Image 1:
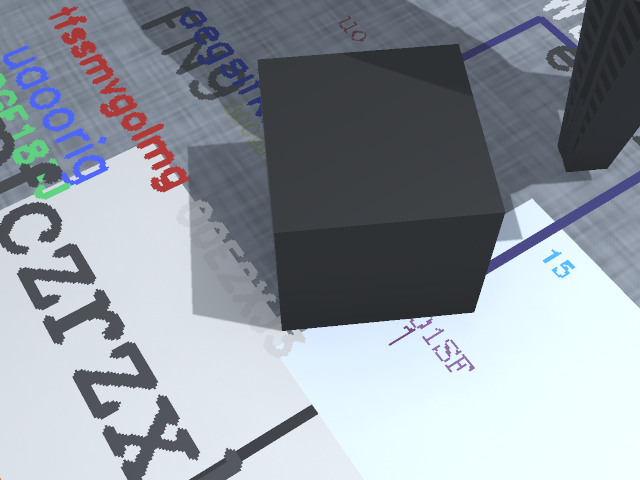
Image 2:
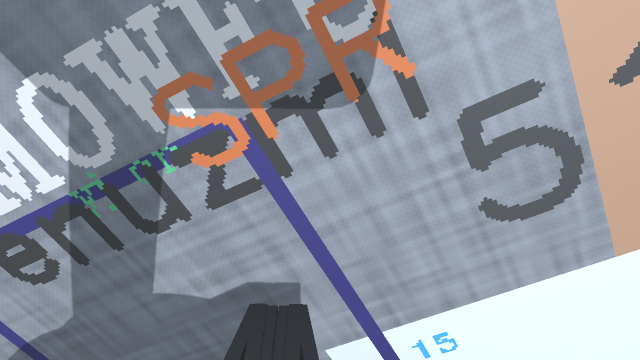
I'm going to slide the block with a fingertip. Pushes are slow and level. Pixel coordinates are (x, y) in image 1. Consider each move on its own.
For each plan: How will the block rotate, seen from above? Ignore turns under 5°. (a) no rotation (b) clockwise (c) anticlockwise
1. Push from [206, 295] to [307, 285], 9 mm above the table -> c
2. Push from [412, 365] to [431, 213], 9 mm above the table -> c
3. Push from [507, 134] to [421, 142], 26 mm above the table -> c
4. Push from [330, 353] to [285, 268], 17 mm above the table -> b
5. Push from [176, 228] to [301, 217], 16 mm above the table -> a
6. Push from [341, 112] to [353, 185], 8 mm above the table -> a
